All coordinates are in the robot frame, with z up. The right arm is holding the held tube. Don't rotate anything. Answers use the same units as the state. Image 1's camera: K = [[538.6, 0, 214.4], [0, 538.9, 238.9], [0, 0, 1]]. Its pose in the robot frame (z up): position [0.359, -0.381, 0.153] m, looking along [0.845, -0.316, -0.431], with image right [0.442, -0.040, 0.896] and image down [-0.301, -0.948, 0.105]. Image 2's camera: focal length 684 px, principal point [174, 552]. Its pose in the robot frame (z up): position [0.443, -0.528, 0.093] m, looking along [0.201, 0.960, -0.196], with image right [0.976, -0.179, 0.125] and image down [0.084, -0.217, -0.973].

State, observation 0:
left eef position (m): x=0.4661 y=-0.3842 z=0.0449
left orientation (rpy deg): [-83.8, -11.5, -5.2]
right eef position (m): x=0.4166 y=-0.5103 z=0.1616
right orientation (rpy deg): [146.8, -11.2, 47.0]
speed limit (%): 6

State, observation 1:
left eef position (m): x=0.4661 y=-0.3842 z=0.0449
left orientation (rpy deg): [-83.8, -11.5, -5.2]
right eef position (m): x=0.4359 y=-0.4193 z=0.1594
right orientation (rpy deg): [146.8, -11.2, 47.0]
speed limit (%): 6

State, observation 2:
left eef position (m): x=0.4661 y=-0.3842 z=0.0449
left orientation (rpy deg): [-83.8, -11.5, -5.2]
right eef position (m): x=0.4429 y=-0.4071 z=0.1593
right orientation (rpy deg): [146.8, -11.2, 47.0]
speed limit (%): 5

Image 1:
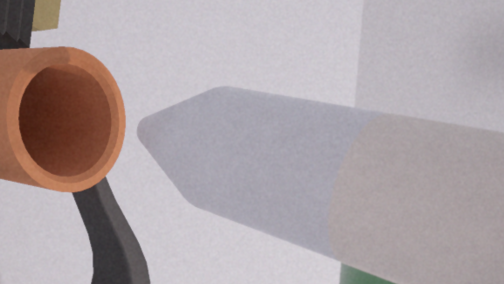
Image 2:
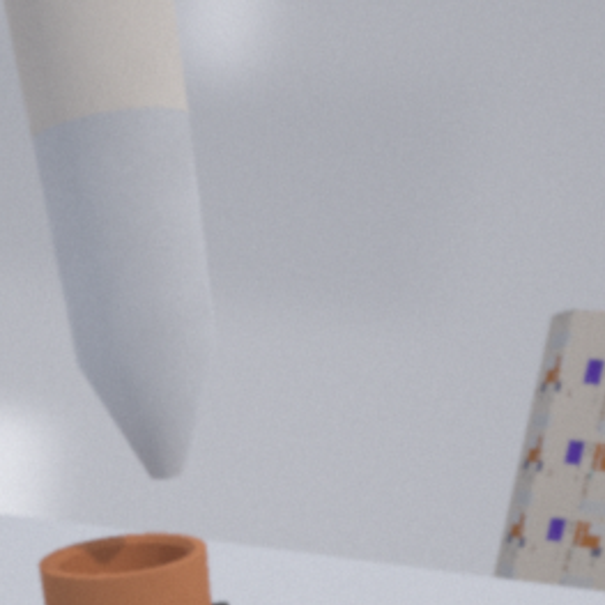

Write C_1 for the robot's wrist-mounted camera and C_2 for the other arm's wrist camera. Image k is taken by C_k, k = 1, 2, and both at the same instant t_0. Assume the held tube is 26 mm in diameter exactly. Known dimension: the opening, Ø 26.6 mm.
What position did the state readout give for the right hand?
x=0.4429 y=-0.4071 z=0.1593
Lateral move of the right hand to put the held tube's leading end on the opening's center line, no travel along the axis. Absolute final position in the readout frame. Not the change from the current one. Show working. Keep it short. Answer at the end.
Now at x=0.4429 y=-0.4071 z=0.1593
Move by x=-0.0099 y=0.0023 z=-0.0022
x: 0.4429 - 0.0099 = 0.4330
y: -0.4071 + 0.0023 = -0.4048
z: 0.1593 - 0.0022 = 0.1571
So: x=0.4330 y=-0.4048 z=0.1571
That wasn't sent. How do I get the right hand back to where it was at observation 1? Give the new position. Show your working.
Now at x=0.4429 y=-0.4071 z=0.1593
Move by x=-0.0070 y=-0.0122 z=0.0001
x: 0.4429 - 0.0070 = 0.4359
y: -0.4071 - 0.0122 = -0.4193
z: 0.1593 + 0.0001 = 0.1594
So: x=0.4359 y=-0.4193 z=0.1594
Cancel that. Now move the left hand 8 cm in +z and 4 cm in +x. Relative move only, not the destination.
x=0.0400 y=0.0000 z=0.0800
